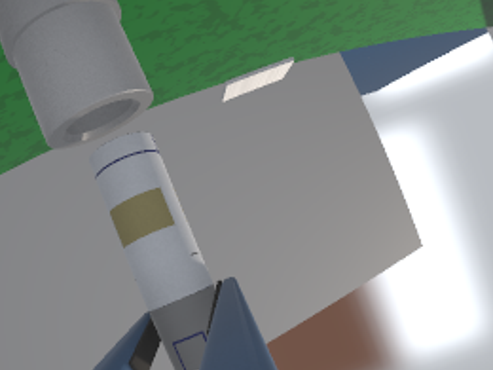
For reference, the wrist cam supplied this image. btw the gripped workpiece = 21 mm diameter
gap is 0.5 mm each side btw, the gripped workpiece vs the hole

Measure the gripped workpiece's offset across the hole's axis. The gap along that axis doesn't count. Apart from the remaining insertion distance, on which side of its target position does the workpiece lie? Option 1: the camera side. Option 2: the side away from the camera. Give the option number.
2
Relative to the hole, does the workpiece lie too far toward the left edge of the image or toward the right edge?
It lies too far toward the right edge.
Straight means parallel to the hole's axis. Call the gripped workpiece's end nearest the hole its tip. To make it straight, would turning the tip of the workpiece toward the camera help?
Yes
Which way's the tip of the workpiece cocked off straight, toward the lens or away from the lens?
Away
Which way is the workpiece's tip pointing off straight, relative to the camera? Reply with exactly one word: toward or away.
away
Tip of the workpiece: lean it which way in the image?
Left
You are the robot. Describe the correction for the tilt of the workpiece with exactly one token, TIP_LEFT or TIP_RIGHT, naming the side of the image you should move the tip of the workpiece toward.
TIP_LEFT
